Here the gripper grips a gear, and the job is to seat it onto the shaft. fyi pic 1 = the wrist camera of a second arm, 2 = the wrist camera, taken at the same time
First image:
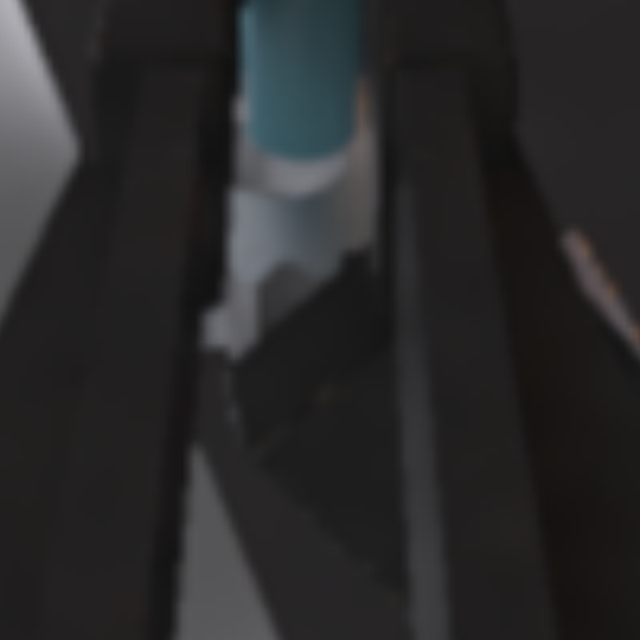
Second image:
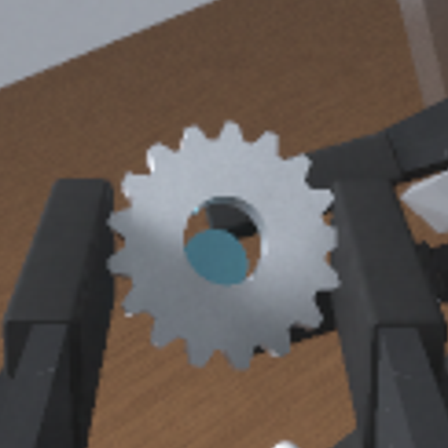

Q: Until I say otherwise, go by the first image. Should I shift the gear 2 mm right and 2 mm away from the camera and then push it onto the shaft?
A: No. Tilt the gear's rear end 5 deg away from the camera, pivoting on its leading end. Then make that move, and slide it straight on.

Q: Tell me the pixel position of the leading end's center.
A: [278, 154]

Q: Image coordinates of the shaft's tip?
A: [302, 123]

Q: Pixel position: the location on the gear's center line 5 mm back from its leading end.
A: [278, 207]

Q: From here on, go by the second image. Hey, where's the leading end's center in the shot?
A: [221, 245]

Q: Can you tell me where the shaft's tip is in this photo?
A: [213, 264]

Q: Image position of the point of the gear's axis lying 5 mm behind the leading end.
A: [224, 241]

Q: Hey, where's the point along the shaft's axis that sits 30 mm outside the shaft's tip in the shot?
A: [211, 245]

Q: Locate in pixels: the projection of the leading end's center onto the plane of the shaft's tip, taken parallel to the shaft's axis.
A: [221, 246]

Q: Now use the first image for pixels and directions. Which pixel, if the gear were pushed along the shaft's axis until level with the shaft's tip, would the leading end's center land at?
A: [278, 136]
